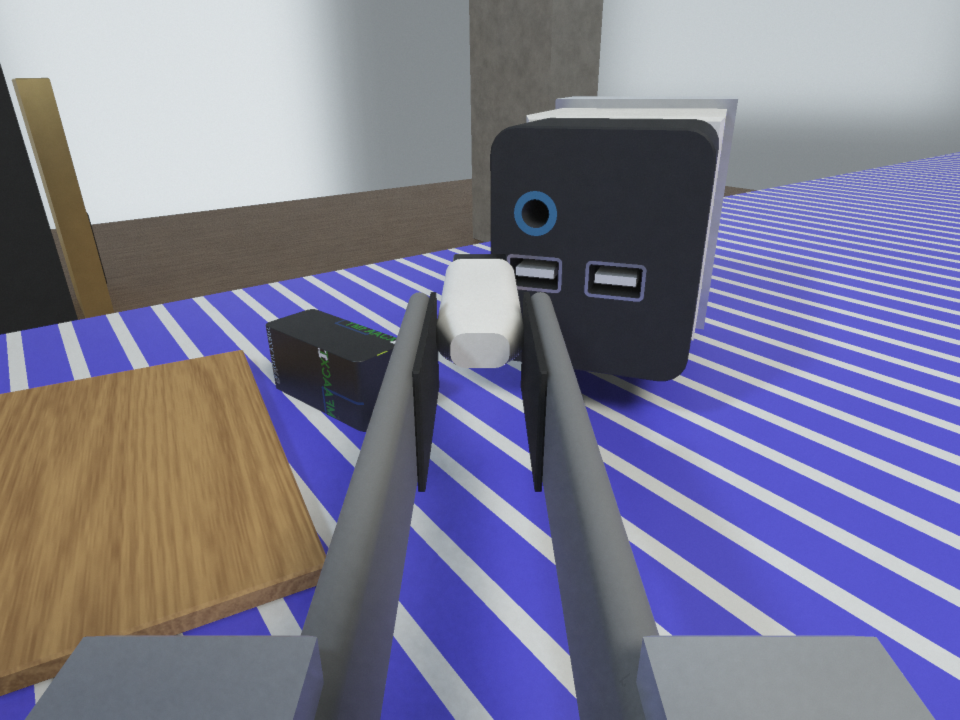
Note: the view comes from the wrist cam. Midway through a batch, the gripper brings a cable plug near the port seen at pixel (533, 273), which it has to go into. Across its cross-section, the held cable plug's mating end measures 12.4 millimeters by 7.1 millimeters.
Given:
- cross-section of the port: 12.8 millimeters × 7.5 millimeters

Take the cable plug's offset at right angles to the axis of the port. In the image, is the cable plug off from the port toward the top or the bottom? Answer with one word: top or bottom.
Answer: top
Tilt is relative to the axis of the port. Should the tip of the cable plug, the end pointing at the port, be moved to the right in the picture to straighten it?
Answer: Yes
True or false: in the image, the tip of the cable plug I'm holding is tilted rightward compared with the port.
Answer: False
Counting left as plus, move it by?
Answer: -9.4 mm
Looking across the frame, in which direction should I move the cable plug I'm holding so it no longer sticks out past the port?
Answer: To the right.
